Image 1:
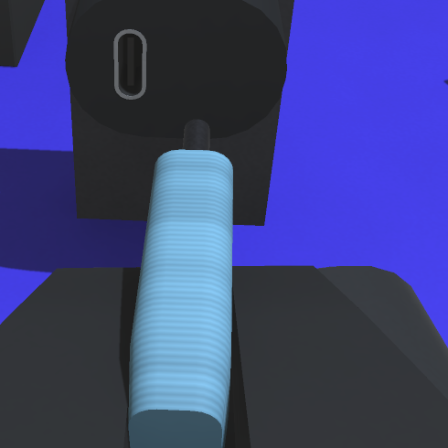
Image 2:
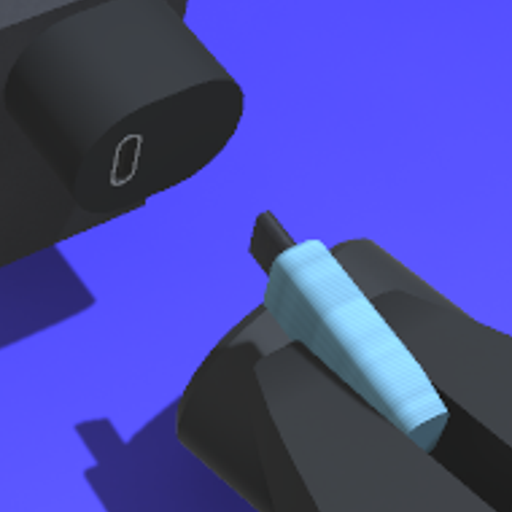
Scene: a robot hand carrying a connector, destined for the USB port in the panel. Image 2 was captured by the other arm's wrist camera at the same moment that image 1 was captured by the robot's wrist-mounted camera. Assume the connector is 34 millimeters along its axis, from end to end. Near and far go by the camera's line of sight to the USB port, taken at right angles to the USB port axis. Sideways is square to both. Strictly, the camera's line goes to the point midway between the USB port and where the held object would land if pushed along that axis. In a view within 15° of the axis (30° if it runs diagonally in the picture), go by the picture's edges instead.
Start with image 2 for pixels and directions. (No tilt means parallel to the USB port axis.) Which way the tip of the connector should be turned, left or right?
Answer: It should be turned to the left.
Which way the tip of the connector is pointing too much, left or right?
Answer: It points too much to the right.
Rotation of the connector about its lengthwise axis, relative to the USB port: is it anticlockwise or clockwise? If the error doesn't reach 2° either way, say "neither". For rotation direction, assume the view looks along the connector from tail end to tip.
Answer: Anticlockwise
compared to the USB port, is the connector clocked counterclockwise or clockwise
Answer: counterclockwise
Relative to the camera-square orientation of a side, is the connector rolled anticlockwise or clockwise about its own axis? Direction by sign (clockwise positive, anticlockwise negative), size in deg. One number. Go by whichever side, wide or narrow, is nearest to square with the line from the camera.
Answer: 28.7
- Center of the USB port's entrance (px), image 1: [130, 65]
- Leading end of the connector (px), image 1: [197, 151]
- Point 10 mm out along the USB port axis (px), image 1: [123, 112]
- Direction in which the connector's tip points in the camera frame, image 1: [0.05, -0.60, 0.80]
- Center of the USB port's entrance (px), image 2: [125, 160]
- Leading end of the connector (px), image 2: [258, 230]
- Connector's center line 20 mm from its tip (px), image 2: [351, 349]
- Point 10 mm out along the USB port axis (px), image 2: [168, 213]
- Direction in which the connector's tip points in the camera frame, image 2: [-0.48, -0.71, 0.51]
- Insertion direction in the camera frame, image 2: [-0.52, -0.70, 0.50]
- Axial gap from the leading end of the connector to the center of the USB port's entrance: 18.1 mm
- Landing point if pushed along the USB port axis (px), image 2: [178, 133]
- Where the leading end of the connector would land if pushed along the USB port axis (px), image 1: [197, 60]
